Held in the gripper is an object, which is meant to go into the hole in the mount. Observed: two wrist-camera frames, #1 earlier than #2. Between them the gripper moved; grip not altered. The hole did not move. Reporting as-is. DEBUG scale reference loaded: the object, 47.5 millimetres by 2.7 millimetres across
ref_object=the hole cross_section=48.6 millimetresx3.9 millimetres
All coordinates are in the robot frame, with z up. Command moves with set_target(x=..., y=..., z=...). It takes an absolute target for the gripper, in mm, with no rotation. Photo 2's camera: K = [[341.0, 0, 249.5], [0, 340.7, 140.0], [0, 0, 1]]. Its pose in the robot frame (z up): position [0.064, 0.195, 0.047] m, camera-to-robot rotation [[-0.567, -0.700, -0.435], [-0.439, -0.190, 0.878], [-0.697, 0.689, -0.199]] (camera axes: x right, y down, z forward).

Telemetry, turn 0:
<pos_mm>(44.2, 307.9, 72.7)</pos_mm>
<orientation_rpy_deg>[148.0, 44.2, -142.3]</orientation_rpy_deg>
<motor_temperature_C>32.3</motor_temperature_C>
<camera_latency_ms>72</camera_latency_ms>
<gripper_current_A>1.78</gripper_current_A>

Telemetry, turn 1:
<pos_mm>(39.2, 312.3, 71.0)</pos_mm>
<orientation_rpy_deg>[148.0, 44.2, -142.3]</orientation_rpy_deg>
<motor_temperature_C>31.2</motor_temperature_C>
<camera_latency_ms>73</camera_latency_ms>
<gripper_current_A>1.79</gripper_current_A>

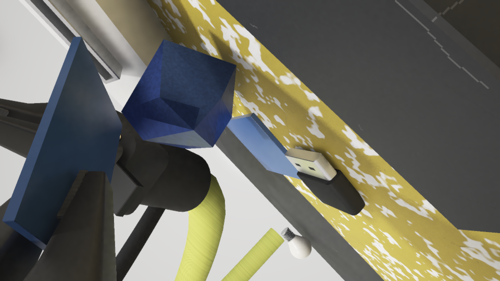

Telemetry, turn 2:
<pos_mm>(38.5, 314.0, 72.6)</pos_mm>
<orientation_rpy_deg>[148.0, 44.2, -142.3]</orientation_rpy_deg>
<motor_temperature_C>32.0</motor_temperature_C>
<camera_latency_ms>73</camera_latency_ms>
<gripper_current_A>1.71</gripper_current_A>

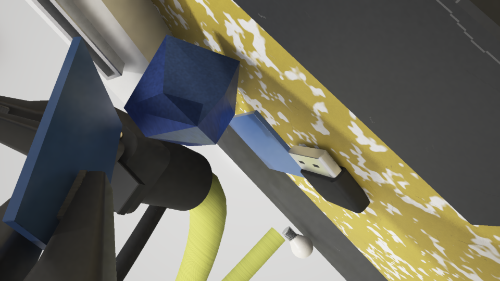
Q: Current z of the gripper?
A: 72.6 mm
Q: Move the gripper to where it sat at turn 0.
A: set_target(x=44.2, y=307.9, z=72.7)
